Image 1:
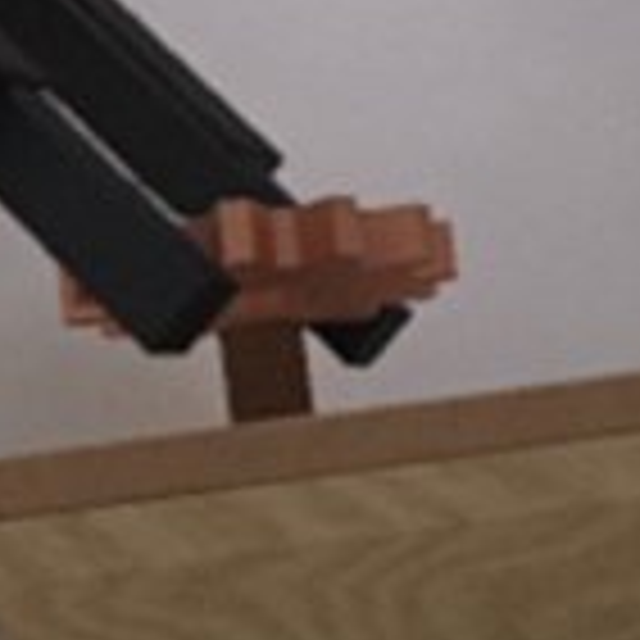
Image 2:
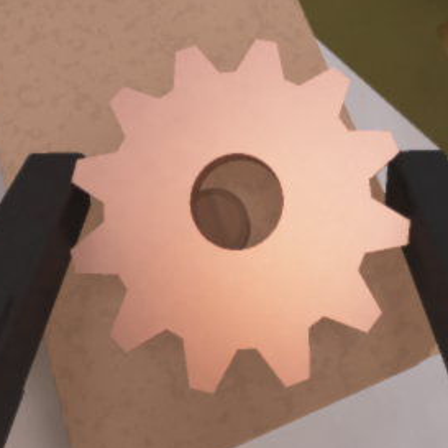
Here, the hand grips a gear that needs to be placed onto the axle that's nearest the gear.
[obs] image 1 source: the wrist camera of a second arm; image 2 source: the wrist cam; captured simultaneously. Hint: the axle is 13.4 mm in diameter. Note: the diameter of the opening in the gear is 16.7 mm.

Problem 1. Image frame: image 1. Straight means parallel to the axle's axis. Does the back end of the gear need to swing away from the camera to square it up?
No
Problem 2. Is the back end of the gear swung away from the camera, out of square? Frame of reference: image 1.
Yes
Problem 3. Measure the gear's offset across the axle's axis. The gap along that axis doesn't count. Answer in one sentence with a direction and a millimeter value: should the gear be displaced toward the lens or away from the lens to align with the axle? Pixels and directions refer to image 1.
It should be displaced 5.9 mm away from the lens.
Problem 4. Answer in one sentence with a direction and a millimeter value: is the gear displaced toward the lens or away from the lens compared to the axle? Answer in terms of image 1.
It is displaced 5.9 mm toward the lens.
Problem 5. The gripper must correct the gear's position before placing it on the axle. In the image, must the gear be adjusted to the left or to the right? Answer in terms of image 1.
To the left
